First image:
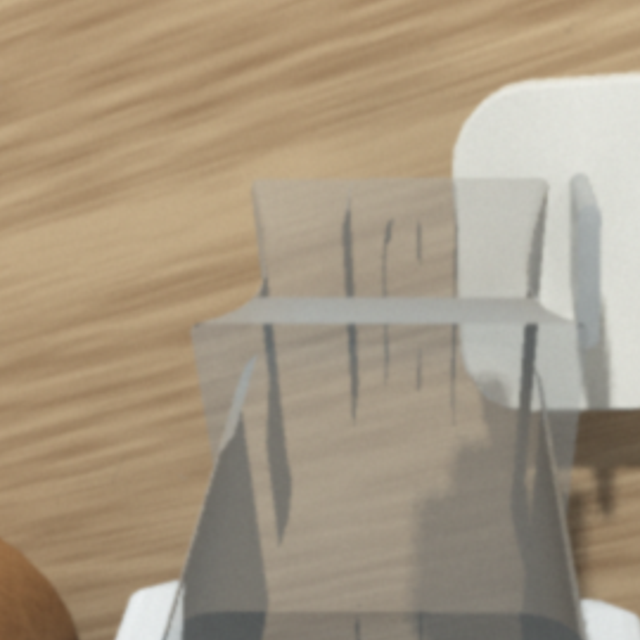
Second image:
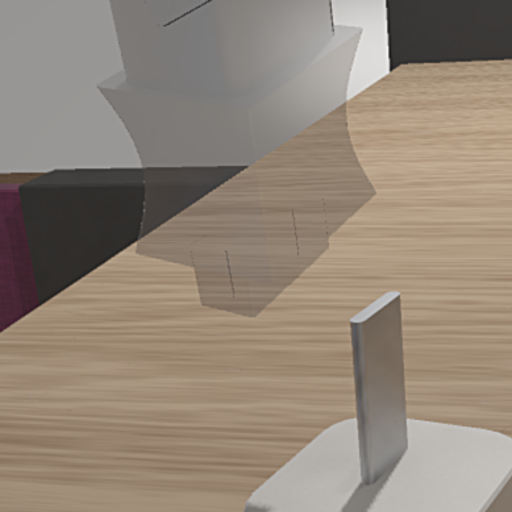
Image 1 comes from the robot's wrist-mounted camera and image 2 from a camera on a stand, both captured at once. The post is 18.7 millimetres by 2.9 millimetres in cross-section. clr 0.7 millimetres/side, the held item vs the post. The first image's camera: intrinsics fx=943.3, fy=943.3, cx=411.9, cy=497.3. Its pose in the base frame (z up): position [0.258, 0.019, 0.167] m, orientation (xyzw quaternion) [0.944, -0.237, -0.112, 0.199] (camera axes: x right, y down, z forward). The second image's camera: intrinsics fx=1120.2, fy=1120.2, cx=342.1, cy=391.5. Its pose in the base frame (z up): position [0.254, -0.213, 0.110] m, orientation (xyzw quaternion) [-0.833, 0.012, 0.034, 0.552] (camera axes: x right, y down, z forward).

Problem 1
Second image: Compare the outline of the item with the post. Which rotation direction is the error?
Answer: Clockwise
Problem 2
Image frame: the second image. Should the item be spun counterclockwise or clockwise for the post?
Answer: Counterclockwise
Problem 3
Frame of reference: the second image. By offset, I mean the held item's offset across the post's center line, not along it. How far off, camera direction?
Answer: 12.1 mm too far from the camera.
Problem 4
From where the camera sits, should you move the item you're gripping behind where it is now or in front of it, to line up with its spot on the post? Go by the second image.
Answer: In front
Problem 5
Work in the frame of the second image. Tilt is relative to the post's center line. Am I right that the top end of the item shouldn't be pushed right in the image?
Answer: No
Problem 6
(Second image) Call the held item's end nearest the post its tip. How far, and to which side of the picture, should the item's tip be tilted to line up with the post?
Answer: 2.1° to the left
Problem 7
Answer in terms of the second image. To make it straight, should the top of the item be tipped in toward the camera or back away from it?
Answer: It should be tipped 13.9 degrees back away from the camera.
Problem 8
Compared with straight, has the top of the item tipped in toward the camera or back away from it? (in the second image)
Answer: It has tipped 13.9 degrees in toward the camera.
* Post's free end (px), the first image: (589, 278)
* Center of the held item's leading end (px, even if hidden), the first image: (403, 290)
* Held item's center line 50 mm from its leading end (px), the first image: (391, 542)
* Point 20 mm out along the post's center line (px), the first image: (598, 317)
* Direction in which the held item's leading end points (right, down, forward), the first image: [0.01, -0.62, 0.78]
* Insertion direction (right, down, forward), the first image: [0.12, -0.43, 0.90]
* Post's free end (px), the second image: (375, 306)
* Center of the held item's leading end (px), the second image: (267, 275)
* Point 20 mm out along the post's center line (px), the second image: (369, 203)
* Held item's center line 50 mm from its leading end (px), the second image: (228, 28)
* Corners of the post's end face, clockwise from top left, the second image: (347, 321), (388, 291), (402, 292), (361, 322)
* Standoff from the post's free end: 4.2 mm
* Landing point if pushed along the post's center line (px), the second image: (269, 295)
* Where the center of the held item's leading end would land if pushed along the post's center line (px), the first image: (407, 282)
